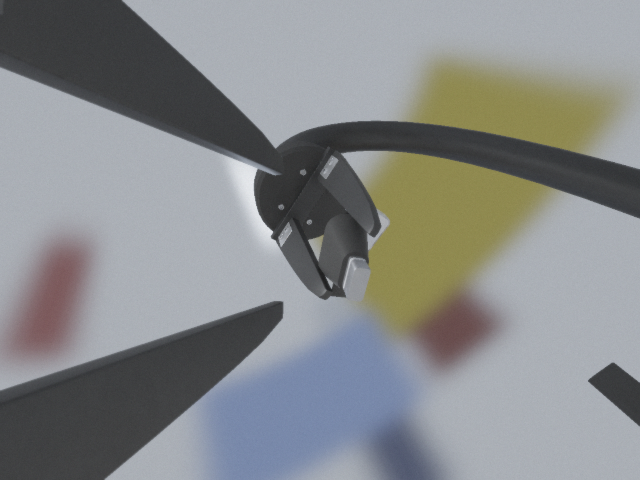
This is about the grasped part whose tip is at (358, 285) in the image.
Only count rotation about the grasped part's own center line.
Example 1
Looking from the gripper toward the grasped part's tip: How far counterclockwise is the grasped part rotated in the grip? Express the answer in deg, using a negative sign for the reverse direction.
-23.0
